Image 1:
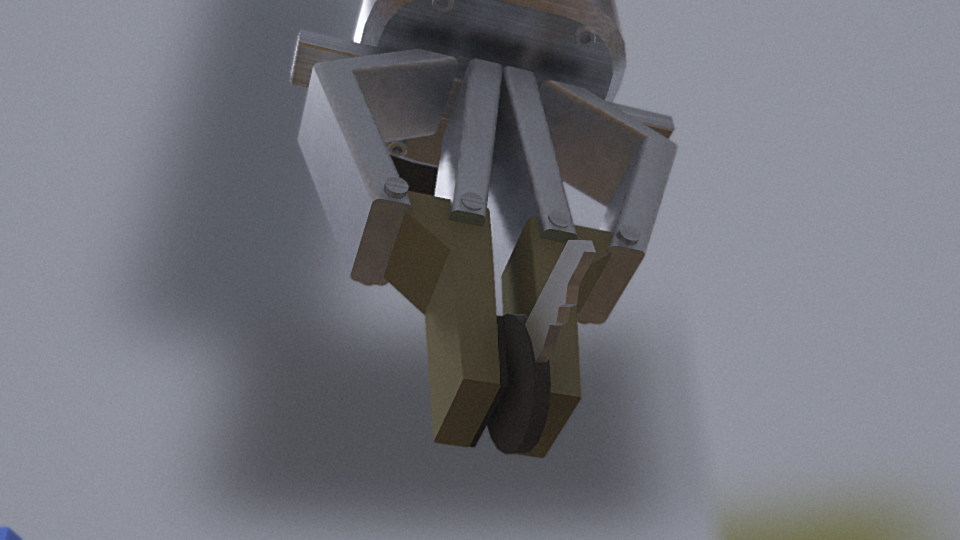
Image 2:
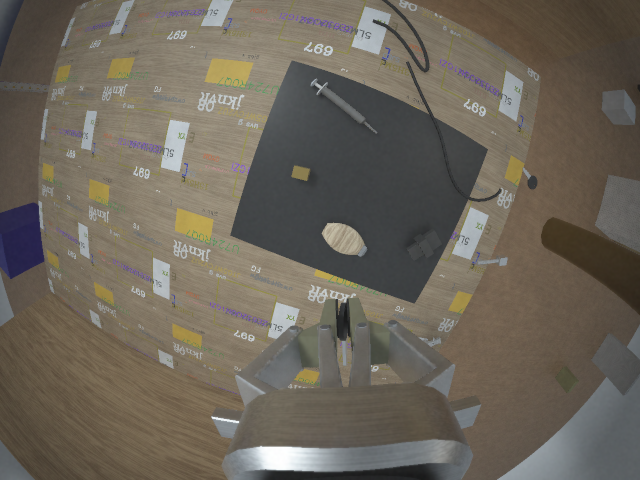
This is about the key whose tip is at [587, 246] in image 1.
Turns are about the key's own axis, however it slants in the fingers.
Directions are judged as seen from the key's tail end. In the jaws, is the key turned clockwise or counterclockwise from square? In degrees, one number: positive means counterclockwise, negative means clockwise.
-10

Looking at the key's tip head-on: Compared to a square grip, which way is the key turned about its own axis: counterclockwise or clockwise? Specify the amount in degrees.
Counterclockwise, 10°

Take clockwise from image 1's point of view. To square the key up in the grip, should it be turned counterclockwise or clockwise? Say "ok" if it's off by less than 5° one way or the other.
Clockwise

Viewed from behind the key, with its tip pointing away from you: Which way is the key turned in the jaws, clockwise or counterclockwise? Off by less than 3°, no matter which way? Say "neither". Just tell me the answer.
Clockwise

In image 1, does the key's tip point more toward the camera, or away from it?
Toward
